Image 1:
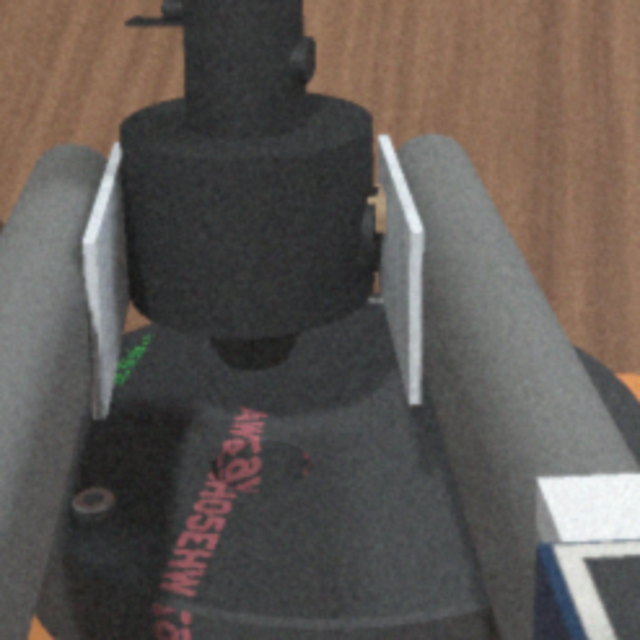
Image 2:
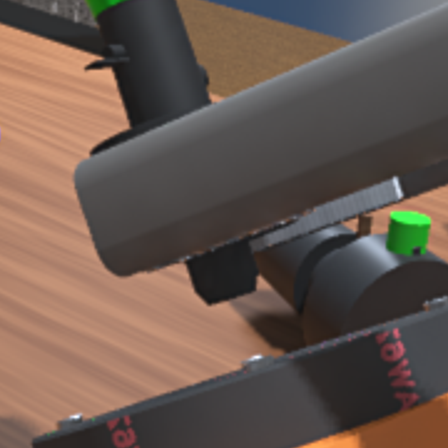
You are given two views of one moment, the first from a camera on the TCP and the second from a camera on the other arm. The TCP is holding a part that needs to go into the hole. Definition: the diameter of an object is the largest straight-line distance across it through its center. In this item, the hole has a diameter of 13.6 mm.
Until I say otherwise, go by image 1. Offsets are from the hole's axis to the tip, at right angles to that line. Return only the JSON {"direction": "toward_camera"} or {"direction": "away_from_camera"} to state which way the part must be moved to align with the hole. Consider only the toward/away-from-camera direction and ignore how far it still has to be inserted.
{"direction": "toward_camera"}

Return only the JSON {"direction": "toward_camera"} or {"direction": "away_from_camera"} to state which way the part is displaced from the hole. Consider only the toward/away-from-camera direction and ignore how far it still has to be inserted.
{"direction": "away_from_camera"}

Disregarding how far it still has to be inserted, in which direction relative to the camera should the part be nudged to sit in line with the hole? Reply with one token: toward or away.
toward
